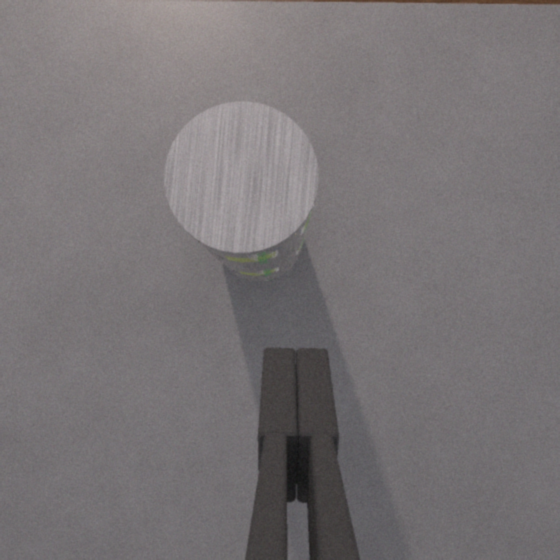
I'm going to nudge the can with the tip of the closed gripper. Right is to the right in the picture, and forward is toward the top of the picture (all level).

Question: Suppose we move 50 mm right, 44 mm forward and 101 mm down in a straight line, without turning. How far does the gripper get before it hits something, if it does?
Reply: All the way
